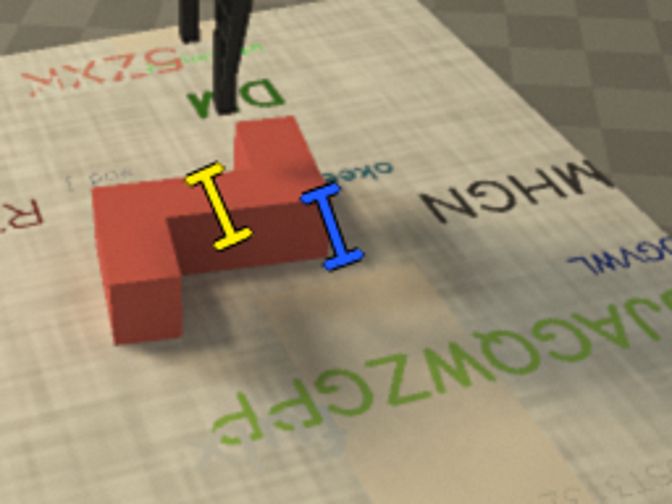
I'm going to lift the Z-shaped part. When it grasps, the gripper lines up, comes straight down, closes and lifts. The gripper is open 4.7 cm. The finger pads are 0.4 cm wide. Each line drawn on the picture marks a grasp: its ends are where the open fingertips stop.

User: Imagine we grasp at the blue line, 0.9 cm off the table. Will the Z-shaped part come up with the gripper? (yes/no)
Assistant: no
